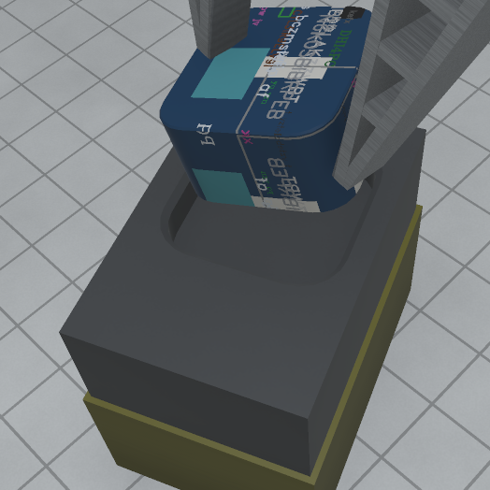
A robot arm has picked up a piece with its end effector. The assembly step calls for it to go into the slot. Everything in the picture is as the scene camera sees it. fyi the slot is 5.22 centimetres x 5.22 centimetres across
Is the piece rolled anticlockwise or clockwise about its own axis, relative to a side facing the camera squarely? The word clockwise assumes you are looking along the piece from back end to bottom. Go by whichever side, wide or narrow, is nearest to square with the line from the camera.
clockwise
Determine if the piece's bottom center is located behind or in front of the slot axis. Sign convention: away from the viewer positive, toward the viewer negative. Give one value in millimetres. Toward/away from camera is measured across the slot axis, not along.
-0.5
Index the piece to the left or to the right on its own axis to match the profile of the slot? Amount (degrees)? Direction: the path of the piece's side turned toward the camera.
1.0° left
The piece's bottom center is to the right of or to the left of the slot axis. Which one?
right
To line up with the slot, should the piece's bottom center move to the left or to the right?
left
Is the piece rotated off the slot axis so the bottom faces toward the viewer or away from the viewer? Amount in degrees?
5.8° toward
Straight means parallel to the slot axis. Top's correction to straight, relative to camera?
5.8° toward the camera.
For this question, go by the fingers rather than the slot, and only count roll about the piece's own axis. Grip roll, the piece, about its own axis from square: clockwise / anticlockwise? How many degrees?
29.7° anticlockwise
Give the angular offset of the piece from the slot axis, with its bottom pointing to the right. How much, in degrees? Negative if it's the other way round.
12.2
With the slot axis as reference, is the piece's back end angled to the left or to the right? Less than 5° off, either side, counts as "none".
left
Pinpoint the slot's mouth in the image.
(272, 194)
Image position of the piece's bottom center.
(293, 143)
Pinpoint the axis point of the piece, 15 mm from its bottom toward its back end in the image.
(279, 101)
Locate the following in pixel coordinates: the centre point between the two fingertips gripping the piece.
(287, 104)
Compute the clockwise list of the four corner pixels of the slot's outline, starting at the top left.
(226, 112), (386, 152), (326, 290), (152, 238)
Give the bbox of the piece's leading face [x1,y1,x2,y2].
[185, 84, 401, 215]
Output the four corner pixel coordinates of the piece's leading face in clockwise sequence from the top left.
(249, 84), (401, 88), (347, 215), (185, 199)
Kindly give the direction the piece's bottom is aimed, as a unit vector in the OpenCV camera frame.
[0.29, 0.61, 0.74]
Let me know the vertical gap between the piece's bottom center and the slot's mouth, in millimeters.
21.2
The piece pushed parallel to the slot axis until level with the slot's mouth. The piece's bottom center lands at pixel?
(296, 194)
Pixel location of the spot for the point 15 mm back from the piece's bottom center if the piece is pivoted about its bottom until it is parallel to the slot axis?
(291, 103)
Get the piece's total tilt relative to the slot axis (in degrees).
13.5
